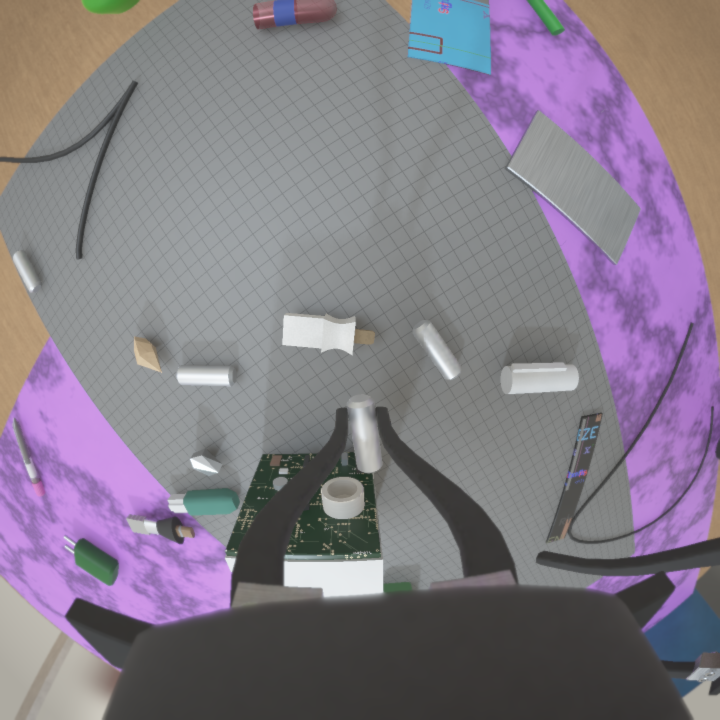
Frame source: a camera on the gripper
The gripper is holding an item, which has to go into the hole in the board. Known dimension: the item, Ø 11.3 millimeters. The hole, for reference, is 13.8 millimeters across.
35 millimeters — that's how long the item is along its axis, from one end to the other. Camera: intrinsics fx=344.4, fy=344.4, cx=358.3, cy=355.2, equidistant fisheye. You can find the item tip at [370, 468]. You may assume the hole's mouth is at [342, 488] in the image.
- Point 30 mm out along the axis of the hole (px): [337, 432]
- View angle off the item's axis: 54.3°
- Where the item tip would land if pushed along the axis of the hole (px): [370, 486]
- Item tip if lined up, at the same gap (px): [340, 470]
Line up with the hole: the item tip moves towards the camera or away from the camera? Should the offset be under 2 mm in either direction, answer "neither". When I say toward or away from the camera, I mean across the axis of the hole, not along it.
neither
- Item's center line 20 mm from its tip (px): [364, 429]
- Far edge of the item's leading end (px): [369, 463]
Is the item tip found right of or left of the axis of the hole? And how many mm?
13 mm right
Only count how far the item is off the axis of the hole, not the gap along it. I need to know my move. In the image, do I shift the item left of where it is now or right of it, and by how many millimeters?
Left of it, 13 mm
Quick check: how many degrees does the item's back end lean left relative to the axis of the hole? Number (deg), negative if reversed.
+5.1
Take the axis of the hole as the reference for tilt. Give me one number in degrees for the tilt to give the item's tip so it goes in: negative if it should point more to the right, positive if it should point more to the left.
+5.1°
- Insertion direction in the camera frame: [0.05, 0.96, 0.29]
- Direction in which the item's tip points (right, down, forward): [0.14, 0.95, 0.29]
